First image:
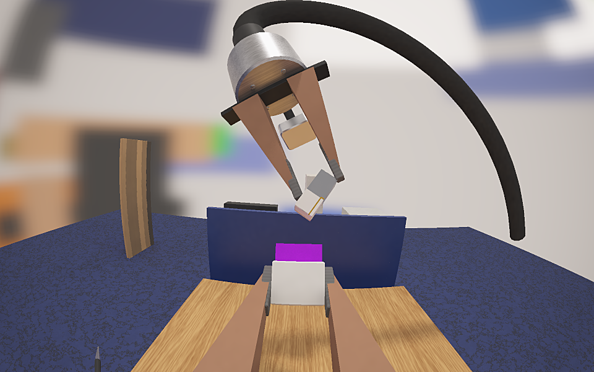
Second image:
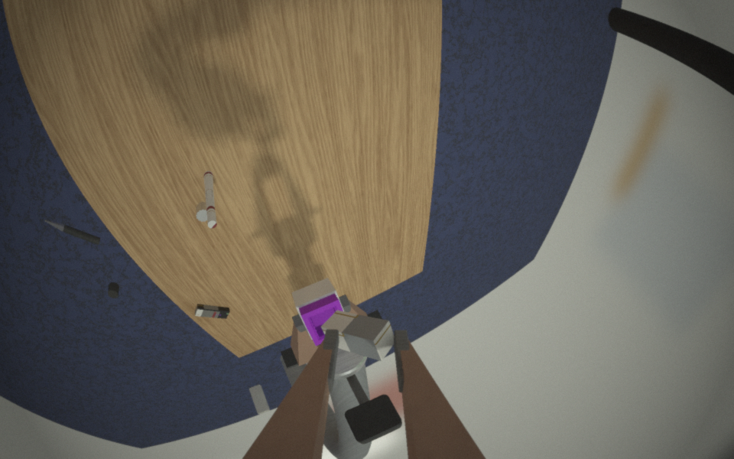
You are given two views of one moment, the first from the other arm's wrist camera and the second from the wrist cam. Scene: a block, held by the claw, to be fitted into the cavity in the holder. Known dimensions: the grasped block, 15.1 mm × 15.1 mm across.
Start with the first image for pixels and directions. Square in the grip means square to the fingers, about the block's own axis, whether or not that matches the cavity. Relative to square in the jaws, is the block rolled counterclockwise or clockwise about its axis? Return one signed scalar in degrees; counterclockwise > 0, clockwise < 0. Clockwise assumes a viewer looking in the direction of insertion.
29

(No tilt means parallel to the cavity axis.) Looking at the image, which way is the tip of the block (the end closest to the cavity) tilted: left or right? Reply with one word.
left

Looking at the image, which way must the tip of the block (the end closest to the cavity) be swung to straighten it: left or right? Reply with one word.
right

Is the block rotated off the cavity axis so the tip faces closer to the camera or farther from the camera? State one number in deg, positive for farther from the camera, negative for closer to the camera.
1

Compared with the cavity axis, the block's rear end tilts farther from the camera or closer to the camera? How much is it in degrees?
closer, 1 degree

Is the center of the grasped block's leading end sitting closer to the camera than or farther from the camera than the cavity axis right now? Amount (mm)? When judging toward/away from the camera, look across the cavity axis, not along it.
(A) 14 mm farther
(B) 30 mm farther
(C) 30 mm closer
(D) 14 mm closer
A

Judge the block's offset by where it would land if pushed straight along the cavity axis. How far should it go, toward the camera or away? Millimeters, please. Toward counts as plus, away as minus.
+14 mm

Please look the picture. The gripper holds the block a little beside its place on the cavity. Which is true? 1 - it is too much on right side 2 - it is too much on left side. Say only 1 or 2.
1

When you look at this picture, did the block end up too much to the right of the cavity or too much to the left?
right
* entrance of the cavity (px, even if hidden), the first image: x=298, y=247
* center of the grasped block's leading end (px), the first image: x=302, y=213
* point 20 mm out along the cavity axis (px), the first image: x=299, y=218
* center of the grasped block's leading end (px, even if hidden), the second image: x=333, y=327
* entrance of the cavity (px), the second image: x=326, y=323
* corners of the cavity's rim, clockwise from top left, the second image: x=310, y=318, x=334, y=308, x=342, y=328, x=319, y=338
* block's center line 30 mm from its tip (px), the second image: x=375, y=338
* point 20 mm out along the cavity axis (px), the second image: x=334, y=339
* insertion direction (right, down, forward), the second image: [-0.35, -0.20, 0.91]
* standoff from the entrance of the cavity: 28 mm
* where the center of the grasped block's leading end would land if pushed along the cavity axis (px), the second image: x=322, y=306
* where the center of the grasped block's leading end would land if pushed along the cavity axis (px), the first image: x=301, y=250
